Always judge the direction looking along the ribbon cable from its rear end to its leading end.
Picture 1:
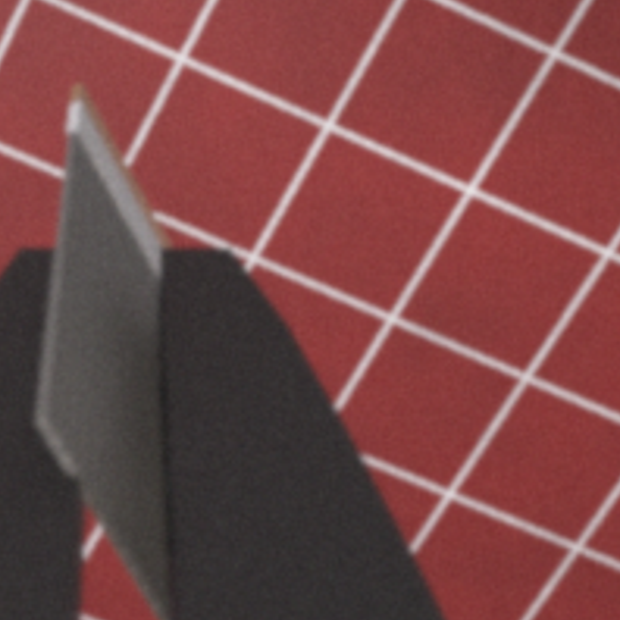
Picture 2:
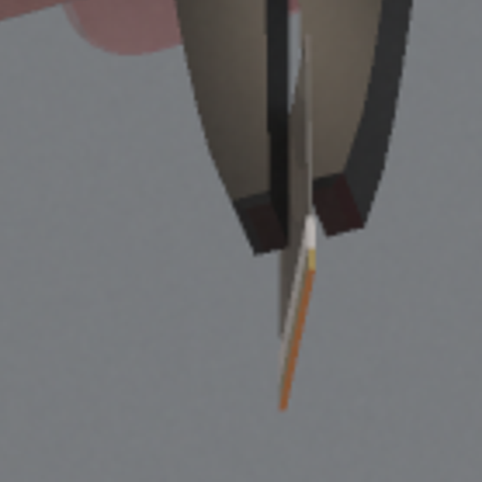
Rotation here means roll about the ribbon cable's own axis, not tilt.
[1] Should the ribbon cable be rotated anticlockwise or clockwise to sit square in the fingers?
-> clockwise

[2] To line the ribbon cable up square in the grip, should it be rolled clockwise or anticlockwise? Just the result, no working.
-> clockwise

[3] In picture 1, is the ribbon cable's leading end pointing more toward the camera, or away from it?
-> away
